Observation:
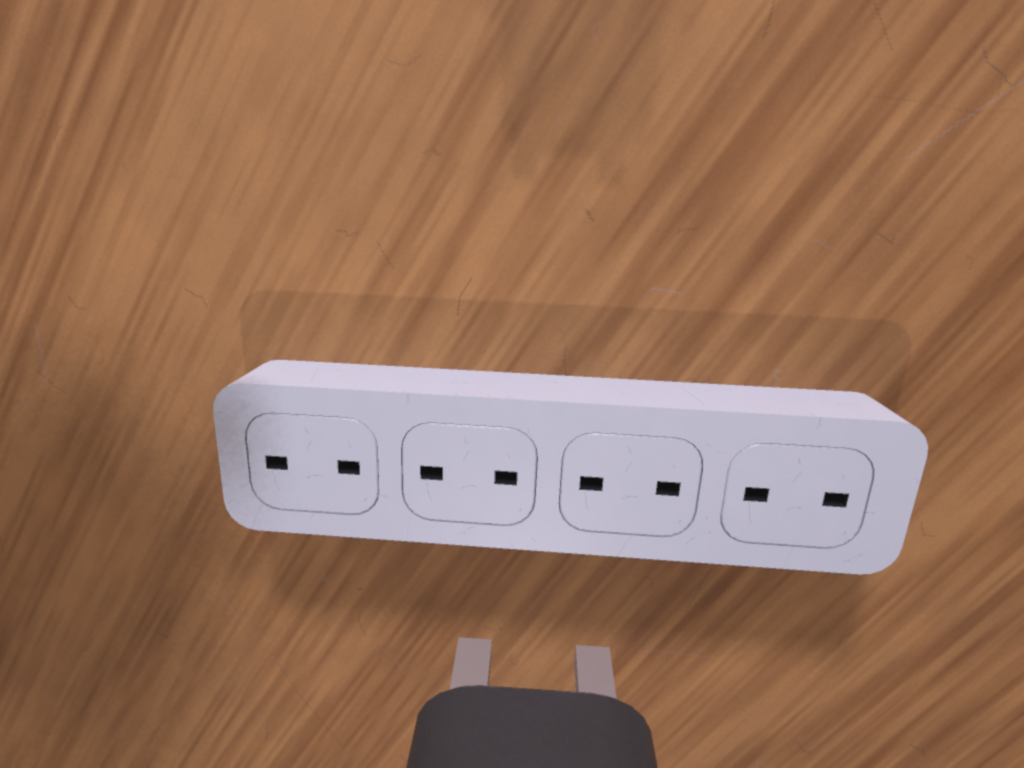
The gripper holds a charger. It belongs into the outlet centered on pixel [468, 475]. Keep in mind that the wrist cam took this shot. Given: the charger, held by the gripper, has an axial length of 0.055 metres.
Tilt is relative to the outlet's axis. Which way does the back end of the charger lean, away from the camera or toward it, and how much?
Away from the camera, 4 degrees.

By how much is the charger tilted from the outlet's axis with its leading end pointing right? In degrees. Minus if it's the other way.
-2

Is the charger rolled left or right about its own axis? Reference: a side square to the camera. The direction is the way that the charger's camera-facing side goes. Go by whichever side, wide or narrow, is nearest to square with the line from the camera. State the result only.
right
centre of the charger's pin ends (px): (533, 648)
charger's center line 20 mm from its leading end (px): (531, 746)
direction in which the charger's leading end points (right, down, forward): [0.05, -0.37, 0.93]
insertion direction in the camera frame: [0.07, -0.31, 0.95]
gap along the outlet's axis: 65.7 mm
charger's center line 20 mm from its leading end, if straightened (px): (529, 739)
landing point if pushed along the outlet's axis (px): (540, 486)
